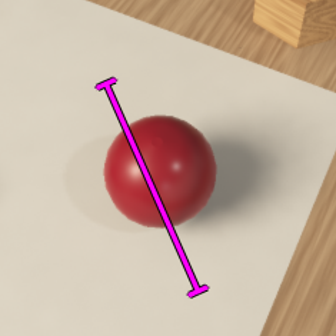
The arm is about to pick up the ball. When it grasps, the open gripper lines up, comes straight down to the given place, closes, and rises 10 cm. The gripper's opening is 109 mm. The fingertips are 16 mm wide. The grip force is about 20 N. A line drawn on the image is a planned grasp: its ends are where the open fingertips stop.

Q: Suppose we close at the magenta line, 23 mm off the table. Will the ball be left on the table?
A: No.
